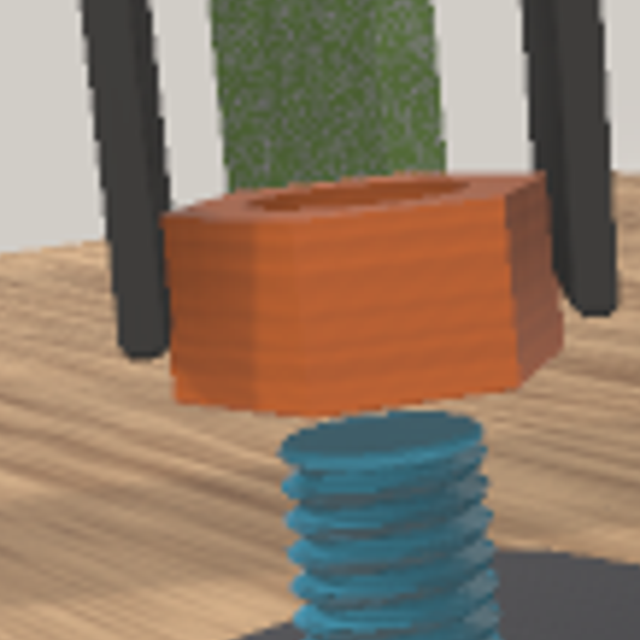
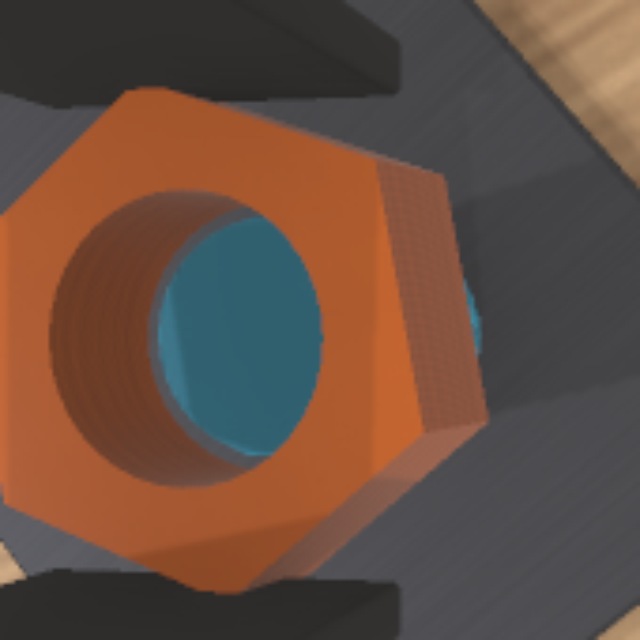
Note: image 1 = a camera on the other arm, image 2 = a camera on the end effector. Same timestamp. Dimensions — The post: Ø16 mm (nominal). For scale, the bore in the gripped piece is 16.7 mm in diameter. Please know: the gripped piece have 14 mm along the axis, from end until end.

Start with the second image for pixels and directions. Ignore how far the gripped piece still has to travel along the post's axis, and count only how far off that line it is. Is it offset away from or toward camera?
Toward

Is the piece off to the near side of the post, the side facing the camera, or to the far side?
near
